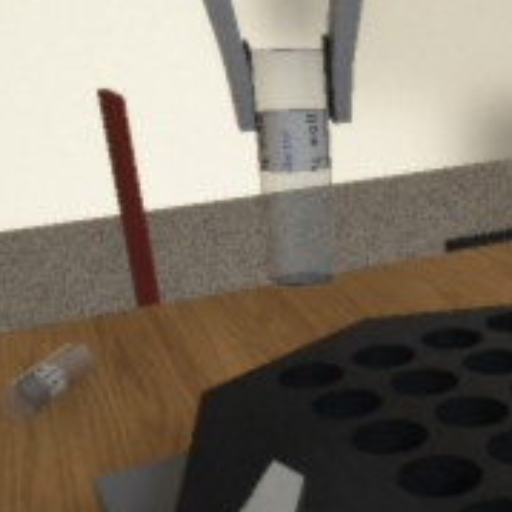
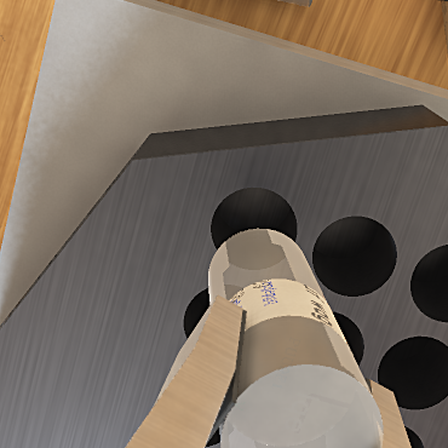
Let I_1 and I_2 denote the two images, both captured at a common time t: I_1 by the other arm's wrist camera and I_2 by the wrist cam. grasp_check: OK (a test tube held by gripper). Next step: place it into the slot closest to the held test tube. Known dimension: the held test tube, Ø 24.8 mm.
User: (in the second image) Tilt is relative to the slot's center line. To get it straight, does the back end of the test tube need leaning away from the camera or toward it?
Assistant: Away from the camera
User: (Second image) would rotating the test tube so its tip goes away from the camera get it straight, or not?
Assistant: no
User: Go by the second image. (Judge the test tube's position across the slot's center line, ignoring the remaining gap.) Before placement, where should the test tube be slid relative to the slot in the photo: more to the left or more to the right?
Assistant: It should be slid more to the left.
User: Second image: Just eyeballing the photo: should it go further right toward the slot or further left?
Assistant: It should go further left.
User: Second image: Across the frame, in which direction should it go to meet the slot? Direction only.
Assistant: left
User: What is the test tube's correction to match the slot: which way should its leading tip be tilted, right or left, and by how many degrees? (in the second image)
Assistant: Right, 5 degrees
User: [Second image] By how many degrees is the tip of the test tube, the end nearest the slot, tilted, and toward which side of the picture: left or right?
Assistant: 5° to the left
